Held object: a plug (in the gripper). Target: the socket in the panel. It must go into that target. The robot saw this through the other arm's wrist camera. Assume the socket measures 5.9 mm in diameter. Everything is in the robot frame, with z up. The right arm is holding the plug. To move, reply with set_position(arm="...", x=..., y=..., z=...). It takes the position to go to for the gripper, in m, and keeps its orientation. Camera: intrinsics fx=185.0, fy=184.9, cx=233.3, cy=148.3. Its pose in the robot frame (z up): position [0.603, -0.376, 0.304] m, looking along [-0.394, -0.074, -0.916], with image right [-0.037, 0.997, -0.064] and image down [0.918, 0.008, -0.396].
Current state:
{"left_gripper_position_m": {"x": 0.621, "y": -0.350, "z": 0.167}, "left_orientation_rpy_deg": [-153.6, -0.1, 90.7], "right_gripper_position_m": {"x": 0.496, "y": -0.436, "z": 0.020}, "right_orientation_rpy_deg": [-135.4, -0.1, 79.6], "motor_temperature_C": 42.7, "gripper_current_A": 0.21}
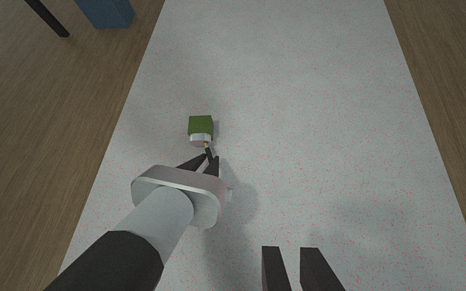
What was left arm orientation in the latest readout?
[-153.6, -0.1, 90.7]
